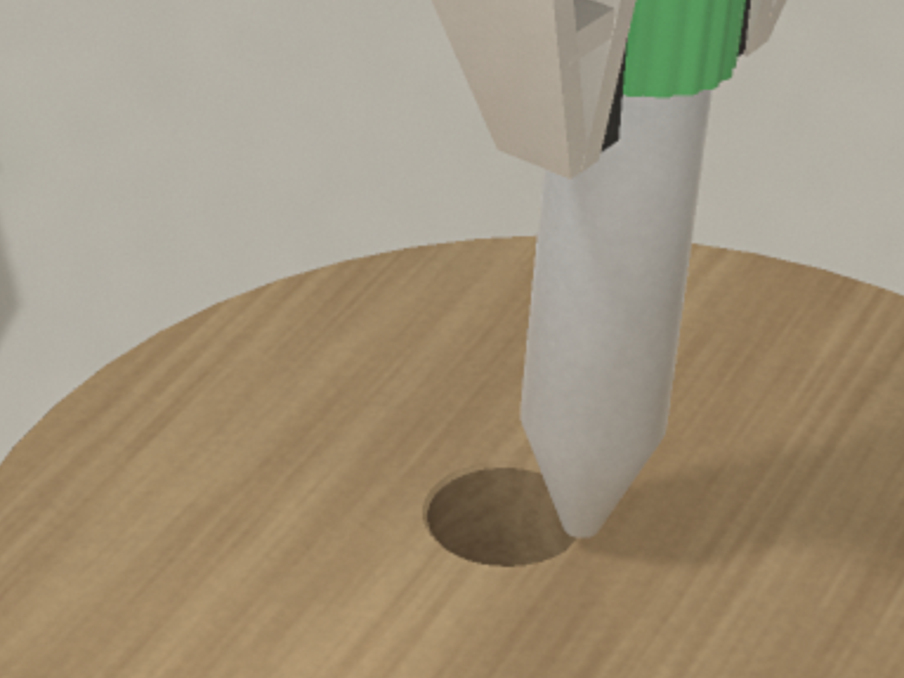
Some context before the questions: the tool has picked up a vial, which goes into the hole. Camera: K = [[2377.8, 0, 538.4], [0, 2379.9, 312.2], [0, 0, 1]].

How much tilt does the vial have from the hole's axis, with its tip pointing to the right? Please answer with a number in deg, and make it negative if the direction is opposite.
-3.4

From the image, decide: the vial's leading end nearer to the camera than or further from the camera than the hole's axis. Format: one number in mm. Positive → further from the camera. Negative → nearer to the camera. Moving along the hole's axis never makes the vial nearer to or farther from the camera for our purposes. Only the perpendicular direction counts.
-4

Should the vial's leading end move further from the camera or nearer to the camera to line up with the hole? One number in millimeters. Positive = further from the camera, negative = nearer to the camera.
4

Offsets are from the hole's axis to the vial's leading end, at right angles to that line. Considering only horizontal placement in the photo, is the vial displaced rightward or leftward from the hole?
It's displaced rightward.

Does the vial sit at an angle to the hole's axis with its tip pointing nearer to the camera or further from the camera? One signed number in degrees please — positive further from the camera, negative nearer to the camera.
-3.9
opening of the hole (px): (505, 512)
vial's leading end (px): (580, 527)
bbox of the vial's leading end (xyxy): [563, 517, 598, 537]
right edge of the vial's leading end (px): (598, 528)
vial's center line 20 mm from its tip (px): (608, 286)
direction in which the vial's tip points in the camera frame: [-0.09, 0.86, 0.50]
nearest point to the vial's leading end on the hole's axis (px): (506, 493)
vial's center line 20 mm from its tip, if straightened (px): (591, 296)
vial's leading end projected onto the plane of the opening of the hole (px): (580, 546)
